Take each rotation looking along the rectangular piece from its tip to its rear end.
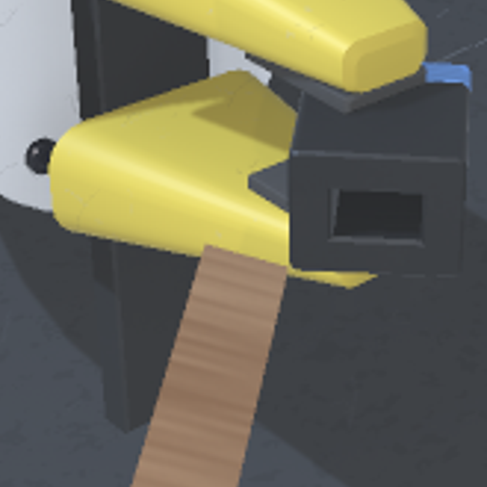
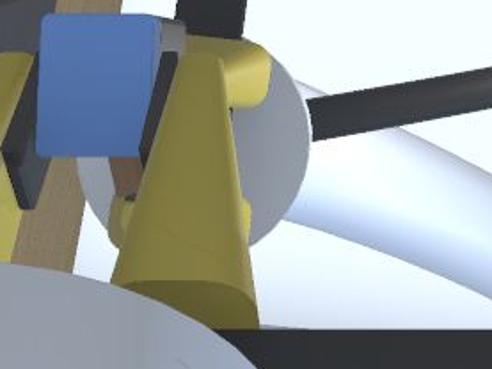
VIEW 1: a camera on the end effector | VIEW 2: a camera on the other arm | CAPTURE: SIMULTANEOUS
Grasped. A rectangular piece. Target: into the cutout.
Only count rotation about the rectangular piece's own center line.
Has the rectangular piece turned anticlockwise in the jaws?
Yes
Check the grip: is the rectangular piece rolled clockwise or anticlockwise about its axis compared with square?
Anticlockwise
